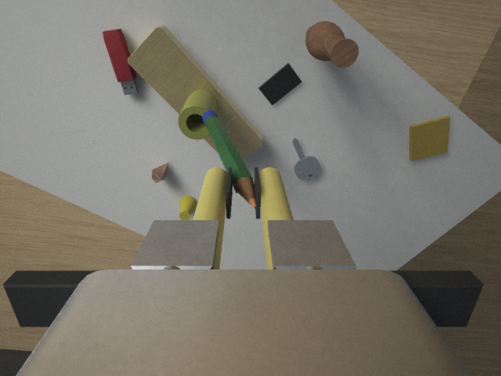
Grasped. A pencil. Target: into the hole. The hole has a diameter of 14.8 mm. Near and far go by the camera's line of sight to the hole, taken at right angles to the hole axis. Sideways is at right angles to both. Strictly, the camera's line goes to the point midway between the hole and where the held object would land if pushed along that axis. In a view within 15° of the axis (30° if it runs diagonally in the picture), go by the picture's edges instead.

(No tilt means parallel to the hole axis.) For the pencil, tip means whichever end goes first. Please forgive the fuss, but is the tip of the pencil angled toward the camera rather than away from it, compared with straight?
No
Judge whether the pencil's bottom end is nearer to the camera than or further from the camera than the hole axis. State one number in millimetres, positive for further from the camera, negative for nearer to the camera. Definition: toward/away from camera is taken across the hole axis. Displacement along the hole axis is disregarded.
-10.1
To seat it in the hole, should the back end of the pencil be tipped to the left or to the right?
left
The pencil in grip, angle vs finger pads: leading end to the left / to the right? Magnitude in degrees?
Left, 15°
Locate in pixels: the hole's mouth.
(195, 123)
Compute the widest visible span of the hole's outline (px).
20 px
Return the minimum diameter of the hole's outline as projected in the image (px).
18 px
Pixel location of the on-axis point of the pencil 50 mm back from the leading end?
(223, 144)
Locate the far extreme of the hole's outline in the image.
(193, 131)
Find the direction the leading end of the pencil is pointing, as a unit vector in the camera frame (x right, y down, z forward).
[-0.26, -0.51, 0.82]
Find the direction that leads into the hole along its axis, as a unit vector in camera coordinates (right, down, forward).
[0.00, -0.53, 0.85]
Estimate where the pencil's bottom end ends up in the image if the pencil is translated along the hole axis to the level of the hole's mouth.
(210, 114)
